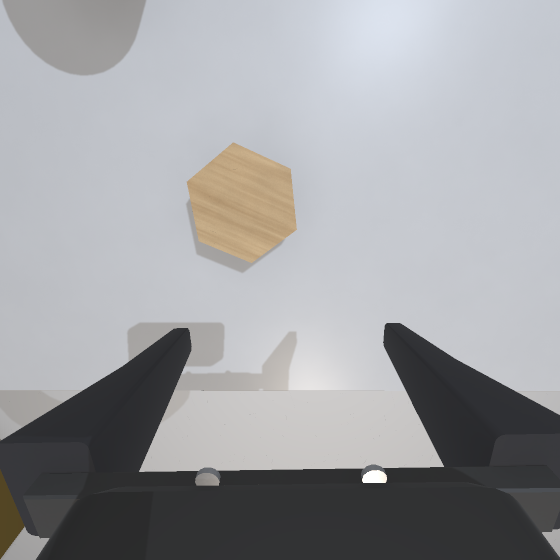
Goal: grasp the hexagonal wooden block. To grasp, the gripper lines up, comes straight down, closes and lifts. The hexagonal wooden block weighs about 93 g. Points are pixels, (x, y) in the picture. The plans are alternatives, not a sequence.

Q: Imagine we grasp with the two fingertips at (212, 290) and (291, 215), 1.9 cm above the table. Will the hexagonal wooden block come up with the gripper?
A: No

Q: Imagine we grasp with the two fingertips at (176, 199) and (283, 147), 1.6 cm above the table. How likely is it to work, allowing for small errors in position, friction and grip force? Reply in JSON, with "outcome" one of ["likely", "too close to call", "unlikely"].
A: {"outcome": "too close to call"}

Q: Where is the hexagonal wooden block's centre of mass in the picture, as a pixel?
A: (245, 204)

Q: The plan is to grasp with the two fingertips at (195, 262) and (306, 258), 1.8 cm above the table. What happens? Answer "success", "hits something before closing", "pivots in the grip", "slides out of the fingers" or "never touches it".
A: slides out of the fingers

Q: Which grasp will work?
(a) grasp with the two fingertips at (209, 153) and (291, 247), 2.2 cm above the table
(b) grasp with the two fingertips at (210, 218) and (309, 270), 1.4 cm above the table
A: (a)

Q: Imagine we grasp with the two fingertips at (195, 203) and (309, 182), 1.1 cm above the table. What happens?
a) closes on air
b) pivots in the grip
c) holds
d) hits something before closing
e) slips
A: c

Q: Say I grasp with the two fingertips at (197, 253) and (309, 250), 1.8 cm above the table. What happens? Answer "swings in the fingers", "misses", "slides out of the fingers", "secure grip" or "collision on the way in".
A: slides out of the fingers

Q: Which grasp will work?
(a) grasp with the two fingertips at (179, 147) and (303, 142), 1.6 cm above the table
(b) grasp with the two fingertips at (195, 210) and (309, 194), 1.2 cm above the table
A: (b)

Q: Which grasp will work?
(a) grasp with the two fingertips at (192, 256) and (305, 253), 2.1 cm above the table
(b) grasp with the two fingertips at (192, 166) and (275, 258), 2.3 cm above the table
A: (b)
